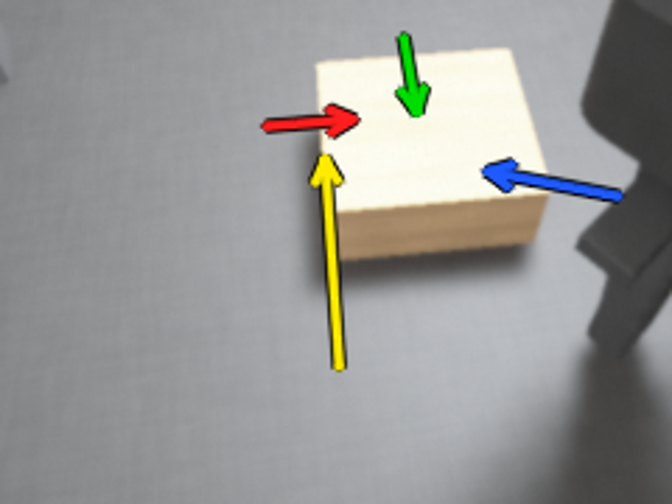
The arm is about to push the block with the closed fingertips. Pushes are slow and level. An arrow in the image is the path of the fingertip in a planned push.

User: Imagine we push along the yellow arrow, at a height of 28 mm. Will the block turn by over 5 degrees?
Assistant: Yes
